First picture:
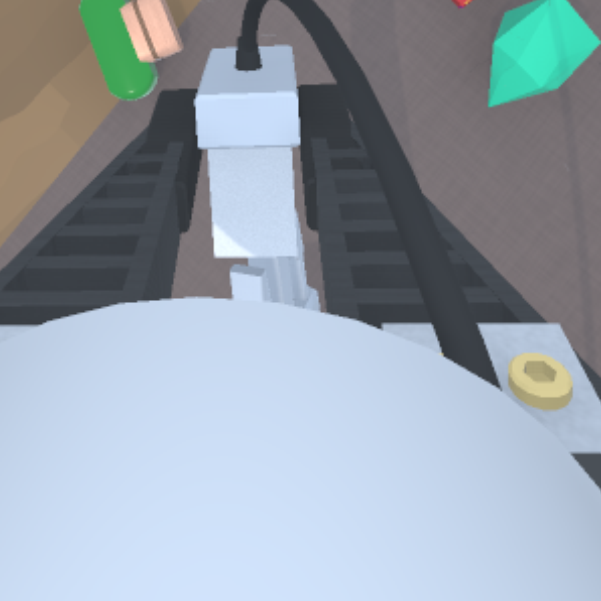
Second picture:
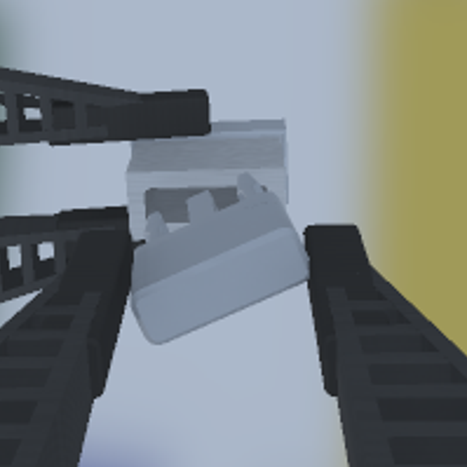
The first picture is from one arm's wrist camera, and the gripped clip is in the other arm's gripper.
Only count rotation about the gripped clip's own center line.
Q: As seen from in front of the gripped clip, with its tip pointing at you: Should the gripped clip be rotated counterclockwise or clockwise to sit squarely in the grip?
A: Counterclockwise
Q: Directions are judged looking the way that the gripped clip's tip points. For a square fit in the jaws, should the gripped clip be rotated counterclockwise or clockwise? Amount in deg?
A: Clockwise, 21 deg
